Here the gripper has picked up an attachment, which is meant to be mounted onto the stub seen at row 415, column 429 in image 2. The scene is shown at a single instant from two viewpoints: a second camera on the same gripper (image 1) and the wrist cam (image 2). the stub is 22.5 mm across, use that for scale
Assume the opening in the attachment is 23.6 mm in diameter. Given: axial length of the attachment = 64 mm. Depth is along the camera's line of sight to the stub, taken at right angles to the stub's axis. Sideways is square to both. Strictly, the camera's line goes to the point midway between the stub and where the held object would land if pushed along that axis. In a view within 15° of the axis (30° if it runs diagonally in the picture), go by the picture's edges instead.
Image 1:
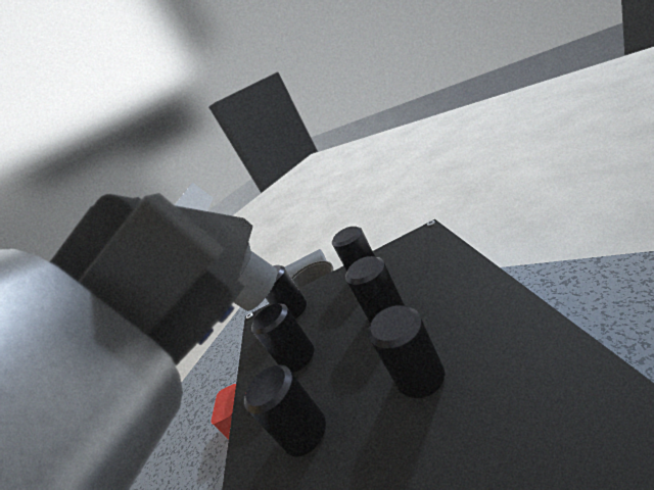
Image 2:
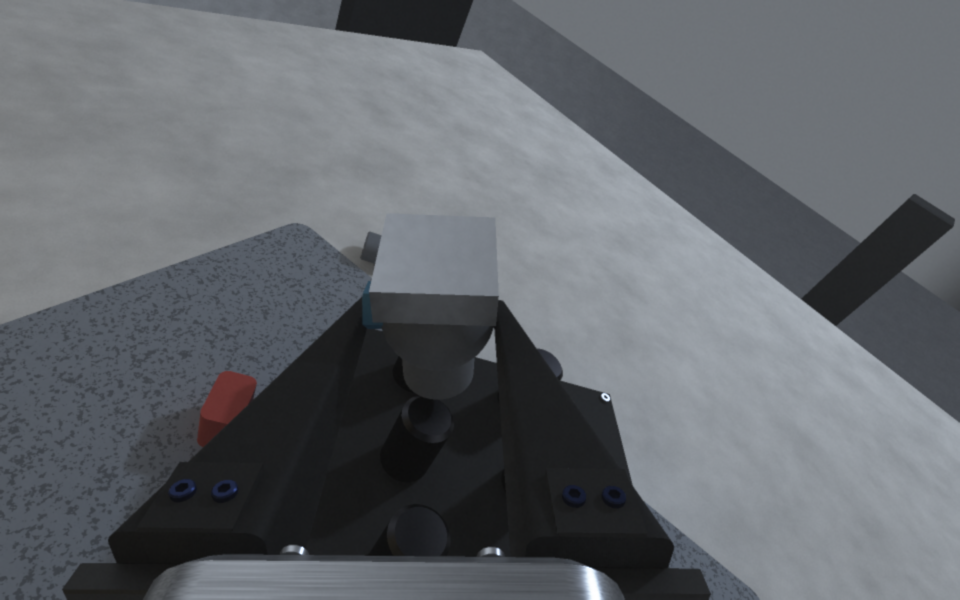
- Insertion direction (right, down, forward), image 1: [0.44, 0.79, 0.42]
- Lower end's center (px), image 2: [438, 371]
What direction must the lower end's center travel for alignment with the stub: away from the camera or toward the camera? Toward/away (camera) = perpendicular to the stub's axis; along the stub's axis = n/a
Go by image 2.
Toward
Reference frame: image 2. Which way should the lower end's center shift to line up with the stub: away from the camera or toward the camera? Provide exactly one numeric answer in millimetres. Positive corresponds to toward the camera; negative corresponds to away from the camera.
16.2
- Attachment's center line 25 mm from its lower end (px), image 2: [438, 330]
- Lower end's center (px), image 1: [261, 288]
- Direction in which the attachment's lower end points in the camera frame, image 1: [0.71, 0.57, 0.41]
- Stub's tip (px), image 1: [267, 315]
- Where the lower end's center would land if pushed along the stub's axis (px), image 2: [432, 382]
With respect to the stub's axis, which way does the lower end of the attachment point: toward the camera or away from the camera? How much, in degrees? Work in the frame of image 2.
Away, 9.2 degrees
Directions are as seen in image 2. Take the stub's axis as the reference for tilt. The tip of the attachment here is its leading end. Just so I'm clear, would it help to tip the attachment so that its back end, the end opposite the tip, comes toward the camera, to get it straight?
No
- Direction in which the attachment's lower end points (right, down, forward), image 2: [-0.05, 0.73, 0.68]
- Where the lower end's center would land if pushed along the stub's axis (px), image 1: [268, 298]
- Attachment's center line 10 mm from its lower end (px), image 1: [247, 279]
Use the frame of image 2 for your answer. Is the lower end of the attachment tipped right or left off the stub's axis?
Right
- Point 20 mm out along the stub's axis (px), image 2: [447, 385]
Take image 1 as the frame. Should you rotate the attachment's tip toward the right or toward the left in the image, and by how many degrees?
Toward the left, 19.5°
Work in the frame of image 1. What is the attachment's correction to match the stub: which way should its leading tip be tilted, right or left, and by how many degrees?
Left, 19.5 degrees
